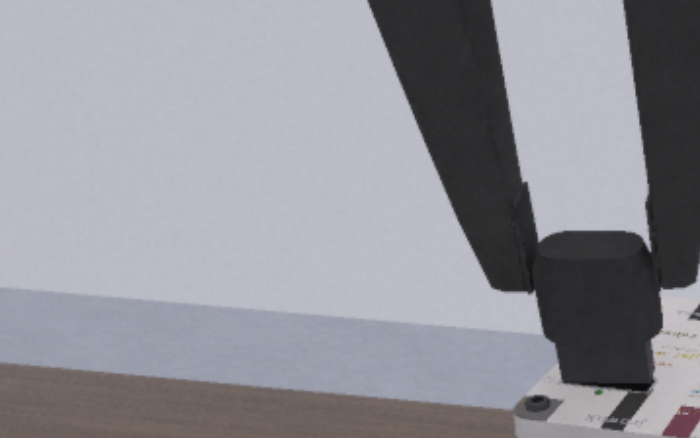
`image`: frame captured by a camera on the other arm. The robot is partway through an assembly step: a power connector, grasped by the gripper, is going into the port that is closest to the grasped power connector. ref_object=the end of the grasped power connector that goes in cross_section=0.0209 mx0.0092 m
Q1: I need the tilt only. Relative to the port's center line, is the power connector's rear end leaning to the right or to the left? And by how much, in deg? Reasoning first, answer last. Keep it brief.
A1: Leading end at (610, 371)
30 mm back along its center line: (593, 263)
If it were straight, that would be at (603, 253)
The difference has a component of 10.2 px to the left
At about 4.56 px/mm, that's 10.2 / 4.56 = 2.2 mm
Its rear end leans asin(2.2 / 30) = 4° that way, so its leading end points to the right
Answer: 4° left

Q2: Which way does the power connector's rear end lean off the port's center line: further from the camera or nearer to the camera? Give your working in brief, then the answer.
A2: If it were straight, the power connector would be seen about 64° from end-on
It's seen about 54° from end-on
Its rear end leans 64 - 54 = 10° nearer to the camera, so its leading end points further from the camera
Answer: Nearer

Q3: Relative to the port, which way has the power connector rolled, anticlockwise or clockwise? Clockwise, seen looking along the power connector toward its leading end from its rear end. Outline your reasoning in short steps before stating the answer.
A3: Across its leading end, its midline runs from (567, 371) to (654, 372)
Matched to the port, that would run from (569, 367) to (652, 376)
So it's rolled about 9° anticlockwise
Answer: Anticlockwise
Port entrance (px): (611, 378)
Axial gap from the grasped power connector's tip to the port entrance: 1.8 mm
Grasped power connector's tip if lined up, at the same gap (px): (610, 371)
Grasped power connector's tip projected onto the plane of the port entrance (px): (611, 378)
